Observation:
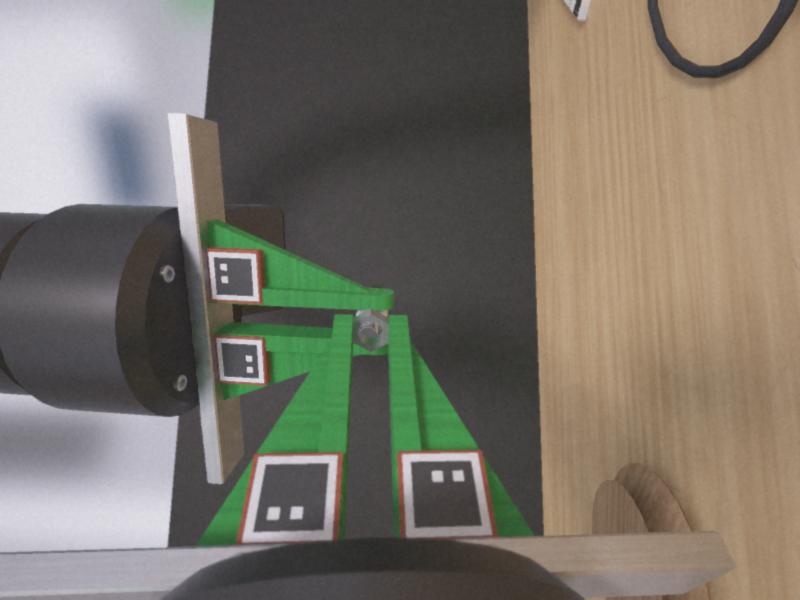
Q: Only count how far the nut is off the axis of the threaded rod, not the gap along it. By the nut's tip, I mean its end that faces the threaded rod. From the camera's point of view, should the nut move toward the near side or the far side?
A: Toward the far side.
